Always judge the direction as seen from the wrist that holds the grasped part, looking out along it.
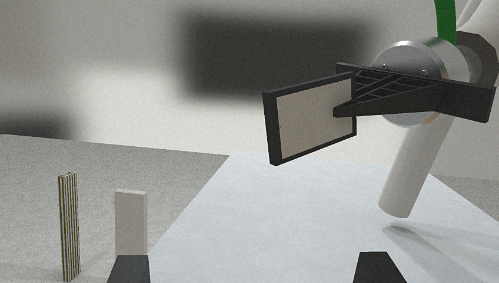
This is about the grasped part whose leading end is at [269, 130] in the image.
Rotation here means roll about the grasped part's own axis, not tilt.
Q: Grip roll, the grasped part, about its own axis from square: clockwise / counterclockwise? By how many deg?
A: clockwise, 7°
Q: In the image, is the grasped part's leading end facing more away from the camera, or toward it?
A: toward
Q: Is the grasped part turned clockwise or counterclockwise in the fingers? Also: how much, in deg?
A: clockwise, 7°
